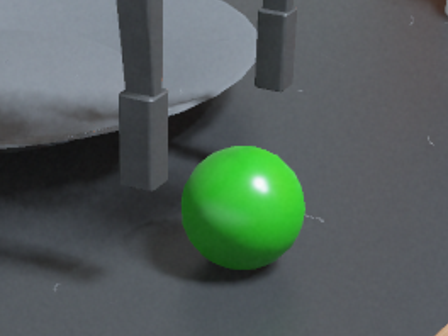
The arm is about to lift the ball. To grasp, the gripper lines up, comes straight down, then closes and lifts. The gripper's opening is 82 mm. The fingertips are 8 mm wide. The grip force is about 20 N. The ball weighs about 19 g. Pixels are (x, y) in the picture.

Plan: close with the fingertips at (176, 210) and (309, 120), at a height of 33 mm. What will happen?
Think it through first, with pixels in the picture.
Way in: clear.
The fingers overlap it by 6 mm from their tips.
They meet a corner or a slope.
That's too steep for friction to hold.
Answer: It slips out of the fingers as they lift.
